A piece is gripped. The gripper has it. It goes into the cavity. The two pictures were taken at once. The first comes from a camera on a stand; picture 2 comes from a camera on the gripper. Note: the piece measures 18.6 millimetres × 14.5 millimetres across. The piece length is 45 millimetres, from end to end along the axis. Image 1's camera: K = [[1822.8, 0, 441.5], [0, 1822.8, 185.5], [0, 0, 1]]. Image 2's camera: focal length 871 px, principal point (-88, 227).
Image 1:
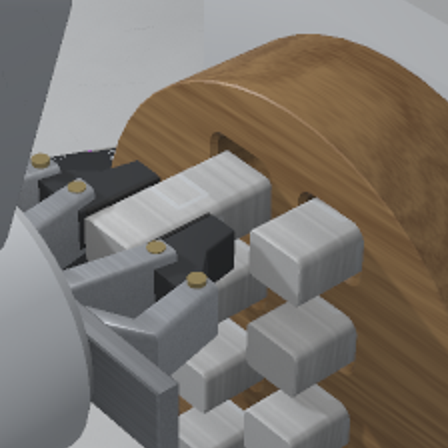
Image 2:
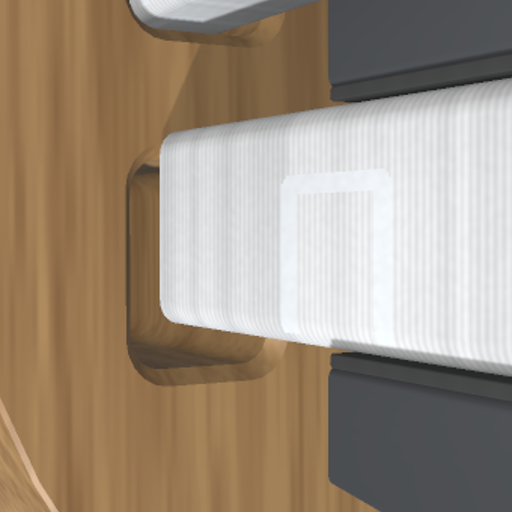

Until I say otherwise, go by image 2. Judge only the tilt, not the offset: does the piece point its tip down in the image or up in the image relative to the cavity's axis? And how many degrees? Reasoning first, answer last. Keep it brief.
Tip at (218, 227)
20 mm back along its center line: (393, 227)
If it were straight, that would be at (391, 224)
The difference has a component of 2.6 px down in the image
At about 12.84 px/mm, that's 2.6 / 12.84 = 0.2 mm
Its rear end leans asin(0.2 / 20) = 1° that way, so its tip points up in the image
Answer: up, 1°
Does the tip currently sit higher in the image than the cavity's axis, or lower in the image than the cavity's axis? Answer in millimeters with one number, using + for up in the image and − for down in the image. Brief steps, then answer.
Tip at (218, 227), cavity at (209, 263)
Gap along the axis ≈ 0.3 mm
Pushed straight in, it lands at (216, 227)
Its miss has a component of 36.4 px up in the image
Scale that way ≈ 10.05 px/mm
Offset = 36.4 / 10.05 = 3.6 mm
Answer: 3.6
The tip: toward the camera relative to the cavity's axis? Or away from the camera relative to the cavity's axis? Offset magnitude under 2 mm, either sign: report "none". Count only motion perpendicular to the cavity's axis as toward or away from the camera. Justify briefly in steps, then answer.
Image 2: tip at (218, 227), cavity at (209, 263)
Image 1: tip at (248, 186), cavity at (239, 177)
Let g be the gap along the axis, d the offset away from image 2's camera, and s the offset downward in image 2
s ≈ -3.6 mm
In image 2 it looks 0.6 mm out along the axis: 0.63 g + 0.78 d + 0.02 s = 0.6
In image 1 it looks 3.1 mm across the axis (down is positive): 0.7 d - 0.71 s = 3.1
Solving: g = 0.1 mm, d = 0.8 mm
Answer: none
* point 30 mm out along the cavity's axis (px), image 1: (147, 222)
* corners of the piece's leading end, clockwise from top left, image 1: (225, 149), (271, 181), (270, 223), (225, 191)
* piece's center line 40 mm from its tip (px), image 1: (122, 248)
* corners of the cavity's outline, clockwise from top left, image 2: (138, 156), (275, 161), (277, 363), (139, 373)
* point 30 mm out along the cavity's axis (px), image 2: (508, 276)
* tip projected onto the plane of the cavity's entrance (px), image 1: (249, 186)
